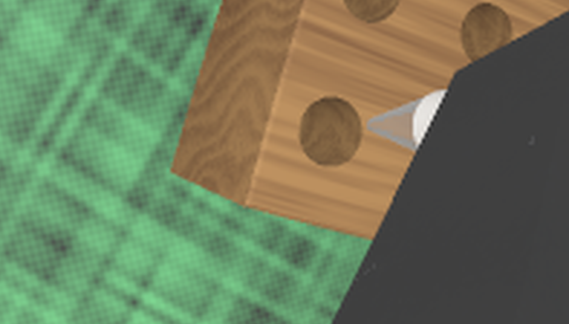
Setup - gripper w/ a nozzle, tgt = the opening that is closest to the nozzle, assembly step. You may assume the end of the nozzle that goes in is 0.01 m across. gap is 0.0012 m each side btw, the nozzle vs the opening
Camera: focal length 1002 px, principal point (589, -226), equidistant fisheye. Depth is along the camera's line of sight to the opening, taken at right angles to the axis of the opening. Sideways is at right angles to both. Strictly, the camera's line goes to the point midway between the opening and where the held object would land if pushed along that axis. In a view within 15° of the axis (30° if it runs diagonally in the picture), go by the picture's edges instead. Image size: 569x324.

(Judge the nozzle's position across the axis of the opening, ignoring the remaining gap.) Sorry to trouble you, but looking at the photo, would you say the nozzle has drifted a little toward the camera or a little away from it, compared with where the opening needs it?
away

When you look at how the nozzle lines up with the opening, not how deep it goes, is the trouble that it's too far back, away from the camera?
Yes

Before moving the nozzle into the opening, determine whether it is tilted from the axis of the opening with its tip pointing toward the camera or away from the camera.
away

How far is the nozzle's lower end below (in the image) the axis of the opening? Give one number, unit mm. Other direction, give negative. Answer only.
-2.6

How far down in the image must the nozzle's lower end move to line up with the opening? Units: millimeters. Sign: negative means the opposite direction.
2.6
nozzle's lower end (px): (371, 124)
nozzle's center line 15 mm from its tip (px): (413, 125)
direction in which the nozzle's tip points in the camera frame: [-0.60, 0.29, 0.75]
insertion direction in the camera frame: [-0.67, 0.20, 0.72]
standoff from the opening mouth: 11.2 mm
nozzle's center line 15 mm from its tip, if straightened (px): (420, 133)
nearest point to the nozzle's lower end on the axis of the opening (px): (362, 138)
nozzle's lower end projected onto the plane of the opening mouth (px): (340, 118)
